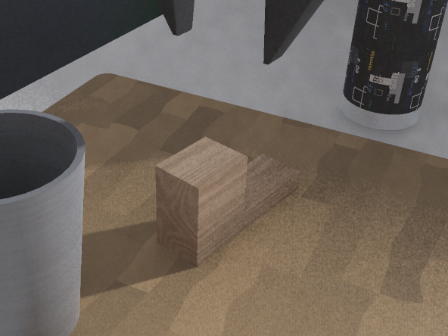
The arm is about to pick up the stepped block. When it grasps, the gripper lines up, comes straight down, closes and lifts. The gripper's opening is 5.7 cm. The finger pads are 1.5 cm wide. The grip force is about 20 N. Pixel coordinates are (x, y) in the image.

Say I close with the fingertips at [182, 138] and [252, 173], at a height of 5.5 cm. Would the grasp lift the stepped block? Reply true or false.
true
